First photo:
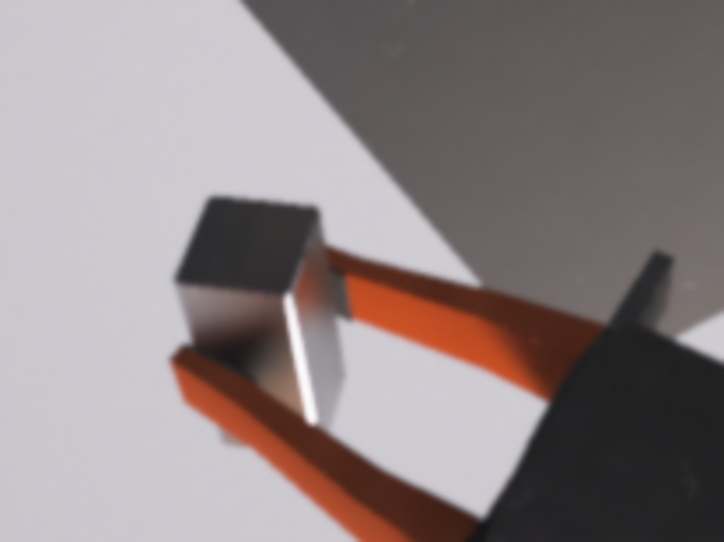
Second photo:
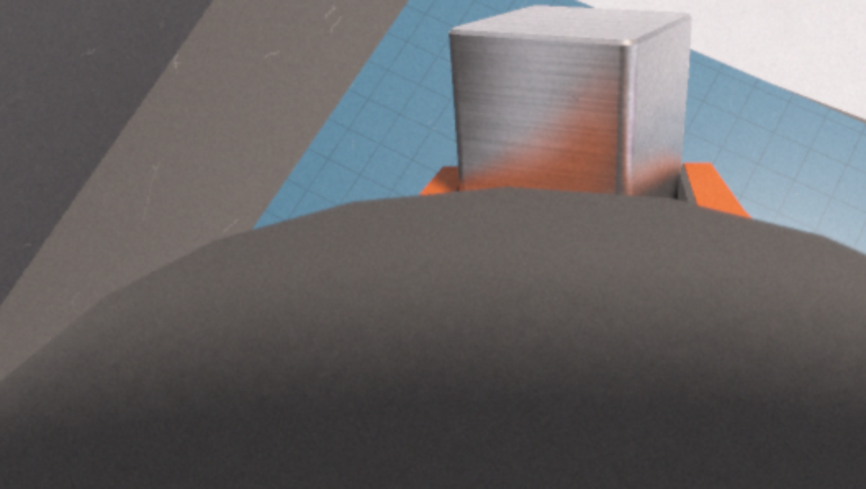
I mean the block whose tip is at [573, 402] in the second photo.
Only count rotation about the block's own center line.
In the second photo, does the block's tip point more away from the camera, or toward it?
away
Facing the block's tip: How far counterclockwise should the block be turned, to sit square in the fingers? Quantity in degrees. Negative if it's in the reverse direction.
-22
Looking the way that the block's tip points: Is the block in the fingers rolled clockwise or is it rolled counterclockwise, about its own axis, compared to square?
clockwise
